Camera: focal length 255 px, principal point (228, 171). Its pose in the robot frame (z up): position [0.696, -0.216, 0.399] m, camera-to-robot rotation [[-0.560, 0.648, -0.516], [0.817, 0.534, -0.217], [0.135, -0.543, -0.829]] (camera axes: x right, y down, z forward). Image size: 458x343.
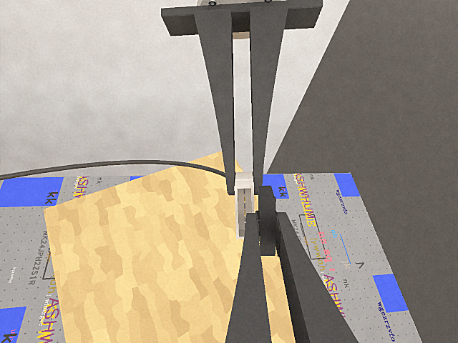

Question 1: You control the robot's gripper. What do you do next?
Shift the held plug 10.7 mm left and 1.0 mm farther from the camera. Then push it straight in.
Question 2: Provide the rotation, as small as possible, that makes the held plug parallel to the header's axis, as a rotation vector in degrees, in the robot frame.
[0, 0, 0]
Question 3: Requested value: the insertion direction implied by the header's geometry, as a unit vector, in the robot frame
[-0.71, -0.32, -0.63]
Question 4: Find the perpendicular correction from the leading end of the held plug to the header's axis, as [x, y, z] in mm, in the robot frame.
[6.5, -7.8, -3.5]
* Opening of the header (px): (244, 213)
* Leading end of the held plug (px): (264, 210)
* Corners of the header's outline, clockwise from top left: (237, 188), (251, 188), (251, 236), (238, 236)
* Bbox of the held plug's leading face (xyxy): [258, 185, 271, 233]
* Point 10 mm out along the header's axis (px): (244, 222)
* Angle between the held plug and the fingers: 12 deg
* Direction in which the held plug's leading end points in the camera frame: [0.05, -0.29, 0.96]
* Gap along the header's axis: 0.2 mm
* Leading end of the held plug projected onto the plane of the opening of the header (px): (264, 210)
